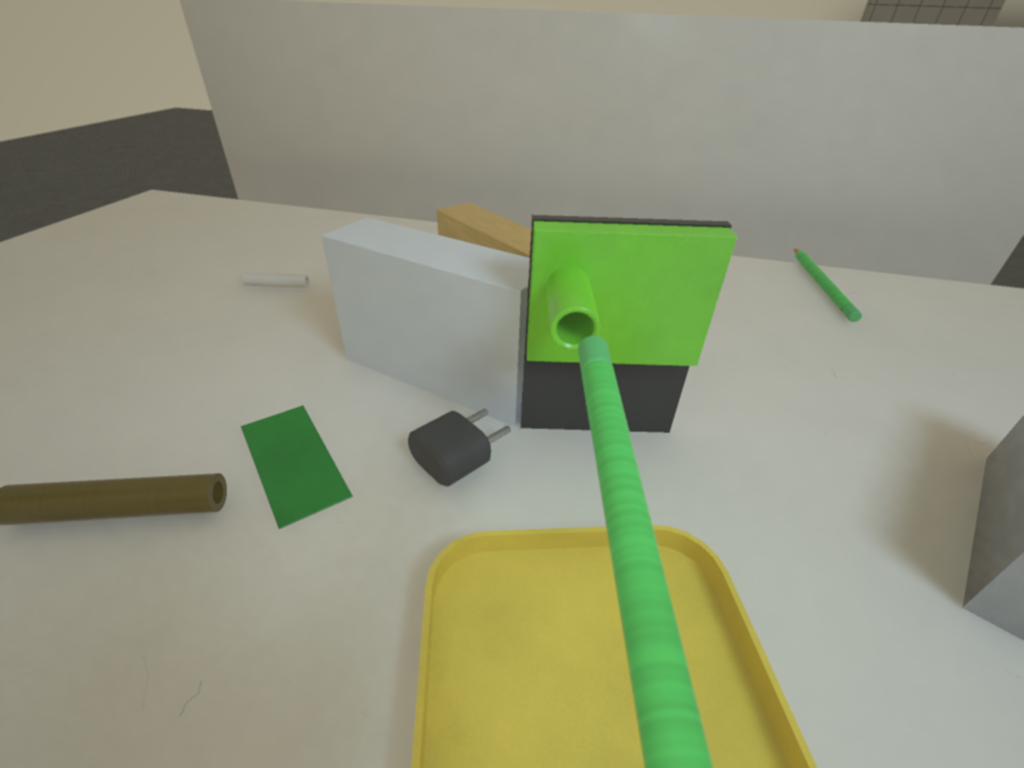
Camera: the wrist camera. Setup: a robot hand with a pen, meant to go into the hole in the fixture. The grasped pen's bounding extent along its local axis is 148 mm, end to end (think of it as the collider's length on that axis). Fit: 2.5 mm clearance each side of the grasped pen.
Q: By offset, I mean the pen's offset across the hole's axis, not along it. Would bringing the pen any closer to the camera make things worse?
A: Yes

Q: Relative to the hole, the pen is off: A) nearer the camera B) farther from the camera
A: A

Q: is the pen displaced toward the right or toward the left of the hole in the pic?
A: toward the right

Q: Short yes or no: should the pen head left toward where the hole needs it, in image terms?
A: Yes
